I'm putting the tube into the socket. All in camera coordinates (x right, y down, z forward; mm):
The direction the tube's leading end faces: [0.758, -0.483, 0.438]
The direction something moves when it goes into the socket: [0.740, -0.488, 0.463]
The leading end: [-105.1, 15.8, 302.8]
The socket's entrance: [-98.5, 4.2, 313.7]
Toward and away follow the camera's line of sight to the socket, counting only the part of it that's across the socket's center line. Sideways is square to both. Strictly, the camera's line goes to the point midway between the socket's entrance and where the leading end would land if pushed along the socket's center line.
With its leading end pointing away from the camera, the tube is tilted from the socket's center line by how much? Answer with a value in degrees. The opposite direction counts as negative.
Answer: -2
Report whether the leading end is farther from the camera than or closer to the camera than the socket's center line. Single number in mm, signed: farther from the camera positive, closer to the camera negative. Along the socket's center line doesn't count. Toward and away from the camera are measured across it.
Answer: -5.0
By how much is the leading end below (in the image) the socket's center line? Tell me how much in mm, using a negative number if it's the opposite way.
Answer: 5.4
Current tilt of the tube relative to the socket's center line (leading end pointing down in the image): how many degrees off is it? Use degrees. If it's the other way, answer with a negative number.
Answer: 1
